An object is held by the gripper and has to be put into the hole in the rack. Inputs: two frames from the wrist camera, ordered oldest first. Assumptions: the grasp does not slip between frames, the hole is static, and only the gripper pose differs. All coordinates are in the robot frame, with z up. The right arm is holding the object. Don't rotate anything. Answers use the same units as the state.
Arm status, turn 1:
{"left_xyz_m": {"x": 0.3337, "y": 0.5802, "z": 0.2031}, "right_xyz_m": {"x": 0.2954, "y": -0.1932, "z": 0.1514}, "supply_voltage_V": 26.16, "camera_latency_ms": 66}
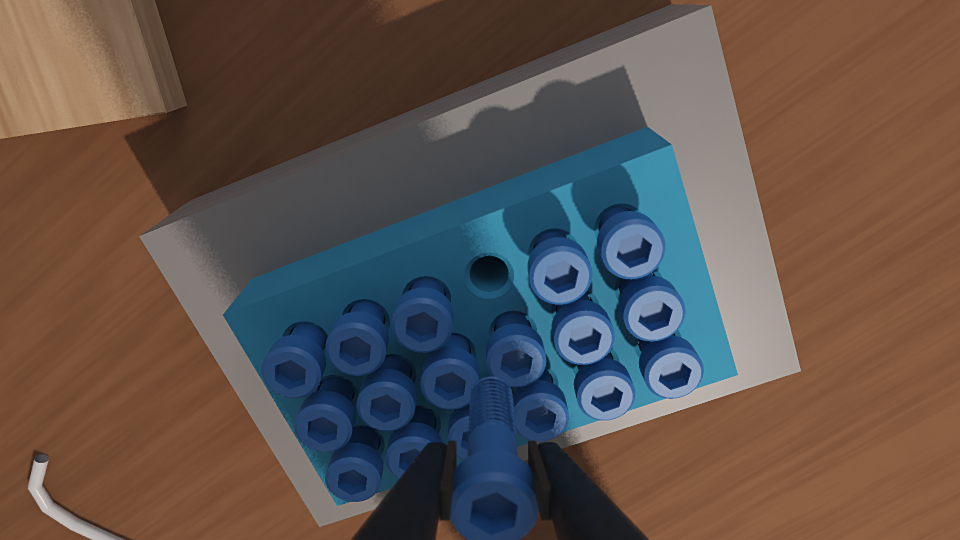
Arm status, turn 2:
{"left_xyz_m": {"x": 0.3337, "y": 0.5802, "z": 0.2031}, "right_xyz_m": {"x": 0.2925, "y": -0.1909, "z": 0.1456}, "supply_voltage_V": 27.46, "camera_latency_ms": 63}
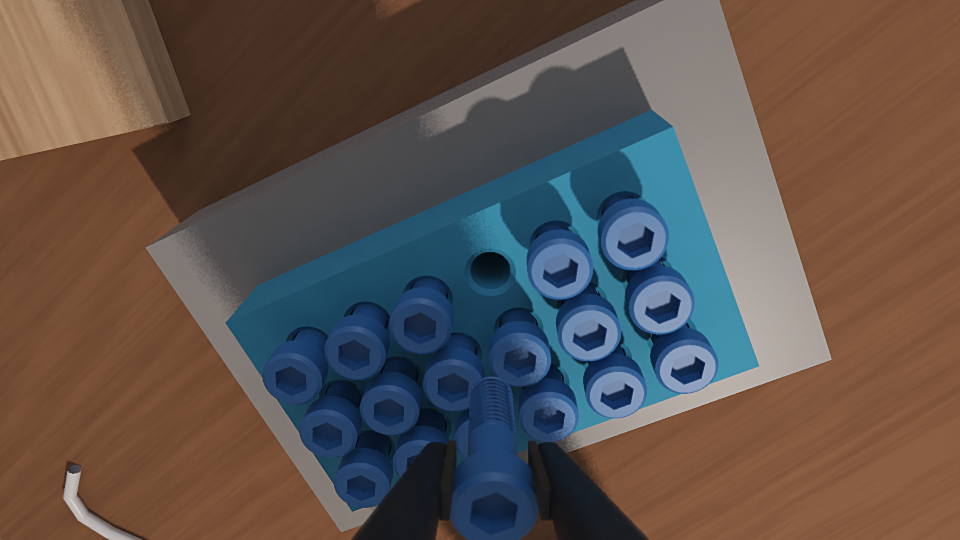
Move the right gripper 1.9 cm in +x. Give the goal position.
{"x": 0.3115, "y": -0.1909, "z": 0.1456}
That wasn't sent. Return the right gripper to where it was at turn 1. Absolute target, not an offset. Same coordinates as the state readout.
{"x": 0.2954, "y": -0.1932, "z": 0.1514}
